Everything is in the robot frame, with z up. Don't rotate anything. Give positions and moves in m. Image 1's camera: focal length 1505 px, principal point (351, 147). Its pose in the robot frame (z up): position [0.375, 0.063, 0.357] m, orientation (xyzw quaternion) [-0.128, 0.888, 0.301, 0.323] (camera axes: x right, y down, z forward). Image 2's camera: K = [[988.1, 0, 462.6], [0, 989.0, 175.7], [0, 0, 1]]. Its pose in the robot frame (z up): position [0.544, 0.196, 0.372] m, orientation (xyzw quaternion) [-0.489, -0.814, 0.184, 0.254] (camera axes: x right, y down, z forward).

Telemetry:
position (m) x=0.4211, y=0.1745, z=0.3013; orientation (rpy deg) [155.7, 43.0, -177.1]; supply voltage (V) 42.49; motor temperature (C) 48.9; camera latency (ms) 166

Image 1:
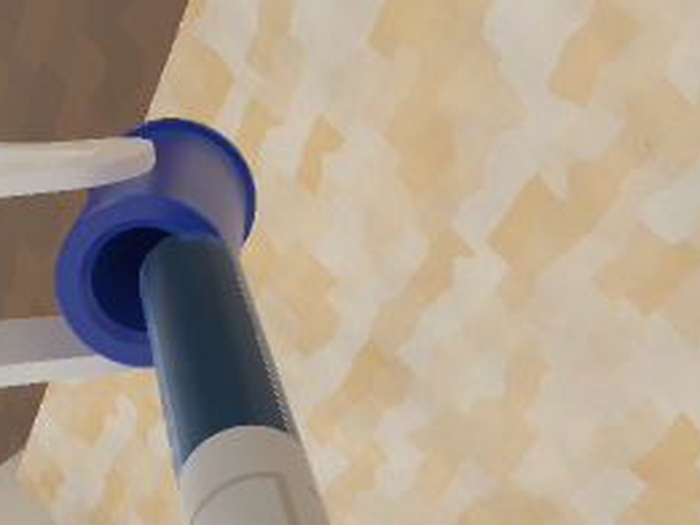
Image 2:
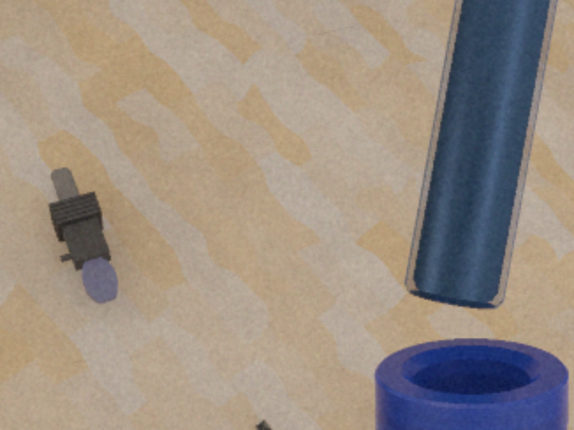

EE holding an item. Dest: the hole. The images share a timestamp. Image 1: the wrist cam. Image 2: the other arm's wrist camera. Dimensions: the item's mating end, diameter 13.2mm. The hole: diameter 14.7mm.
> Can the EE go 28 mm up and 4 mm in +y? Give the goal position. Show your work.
Now at x=0.4211, y=0.1745, z=0.3013
Move by x=0.0000, y=0.0040, z=0.0280
x: 0.4211 + 0.0000 = 0.4211
y: 0.1745 + 0.0040 = 0.1785
z: 0.3013 + 0.0280 = 0.3293
Final answer: x=0.4211, y=0.1785, z=0.3293
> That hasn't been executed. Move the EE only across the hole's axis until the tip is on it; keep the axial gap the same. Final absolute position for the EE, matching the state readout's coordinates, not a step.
x=0.4249, y=0.1774, z=0.3067
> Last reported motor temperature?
48.9 C
